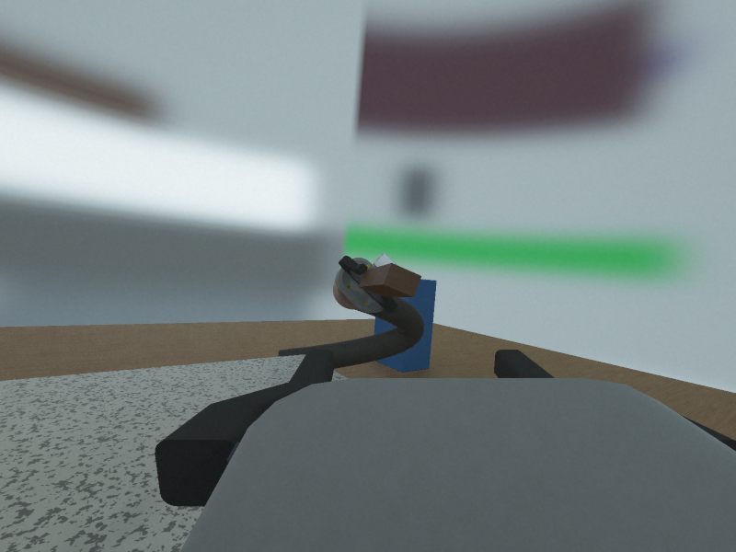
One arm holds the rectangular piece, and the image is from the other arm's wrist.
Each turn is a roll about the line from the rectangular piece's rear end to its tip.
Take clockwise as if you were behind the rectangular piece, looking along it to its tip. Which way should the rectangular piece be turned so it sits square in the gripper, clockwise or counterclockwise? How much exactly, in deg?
counterclockwise, 22 degrees

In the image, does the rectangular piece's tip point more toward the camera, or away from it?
toward

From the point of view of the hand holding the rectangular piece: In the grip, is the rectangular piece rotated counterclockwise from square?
no

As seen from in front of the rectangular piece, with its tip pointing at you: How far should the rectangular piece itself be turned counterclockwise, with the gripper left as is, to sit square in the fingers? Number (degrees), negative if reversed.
-22
